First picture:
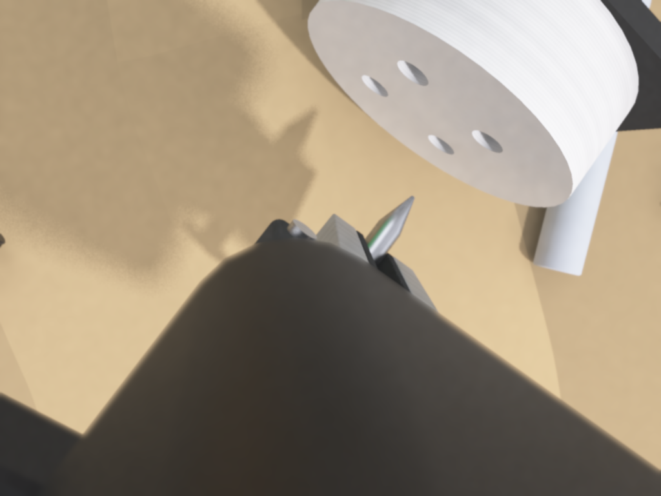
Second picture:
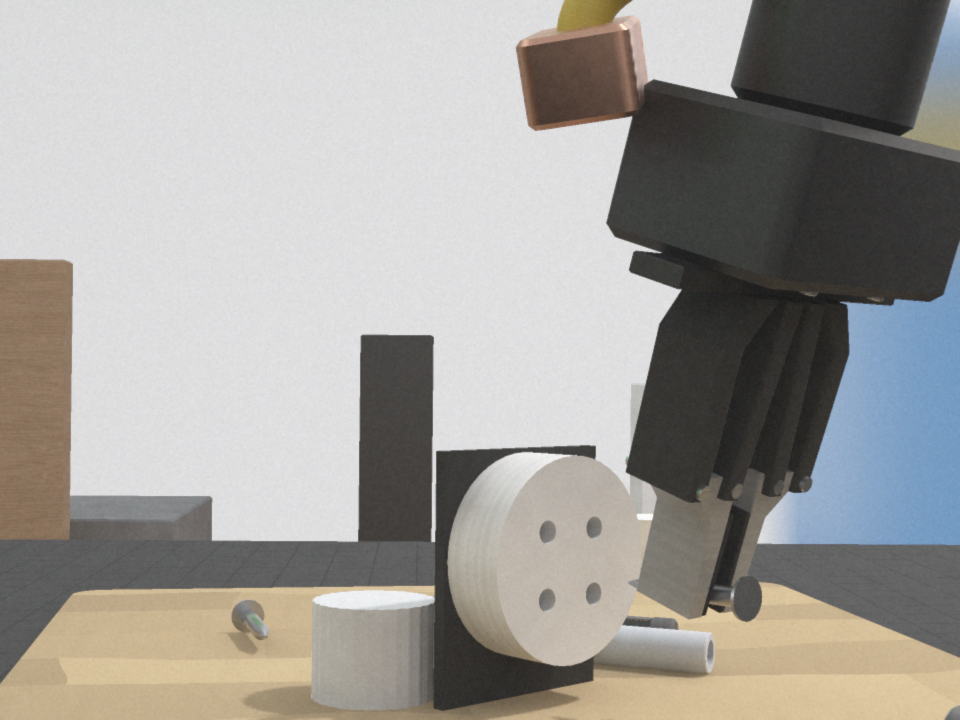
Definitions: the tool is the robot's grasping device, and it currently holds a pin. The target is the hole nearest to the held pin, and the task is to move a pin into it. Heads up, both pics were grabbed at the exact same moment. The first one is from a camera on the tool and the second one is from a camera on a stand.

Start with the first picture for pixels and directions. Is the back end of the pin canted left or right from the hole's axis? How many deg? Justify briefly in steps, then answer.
Leading end at [413, 196]
10 mm back along its center line: [386, 232]
If it were straight, that would be at [387, 232]
The difference has a component of 1.0 px left
At about 4.52 px/mm, that's 1.0 / 4.52 = 0.2 mm
Its back end leans asin(0.2 / 10) = 1° that way, so its leading end points right
So: 1° left
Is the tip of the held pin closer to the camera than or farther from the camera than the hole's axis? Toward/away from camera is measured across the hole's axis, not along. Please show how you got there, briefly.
The first picture: leading end at [413, 196], hole at [441, 144]
The second picture: leading end at [628, 582], hole at [593, 593]
Let g be the gap along the axis, d the offset away from the first picture's camera, and s the offset to the right in the first picture
s ≈ 1.8 mm
In the first picture it looks 12.7 mm out along the axis: 0.96 g + 0.29 d = 12.7
In the second picture it looks -5.1 mm across the axis (down is positive): 0.85 d - 0.53 s = -5.1
Solving: g = 14.7 mm, d = -4.9 mm
So: Closer
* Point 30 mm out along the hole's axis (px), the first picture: [365, 249]
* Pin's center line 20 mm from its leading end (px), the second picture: [678, 589]
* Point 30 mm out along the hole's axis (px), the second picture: [667, 605]
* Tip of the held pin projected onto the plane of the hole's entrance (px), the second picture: [593, 577]
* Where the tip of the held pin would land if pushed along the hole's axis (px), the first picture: [451, 144]
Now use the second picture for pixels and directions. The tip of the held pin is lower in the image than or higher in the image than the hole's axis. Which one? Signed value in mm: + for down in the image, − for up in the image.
-5.1
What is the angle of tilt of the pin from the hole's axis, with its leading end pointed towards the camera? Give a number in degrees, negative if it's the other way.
-2
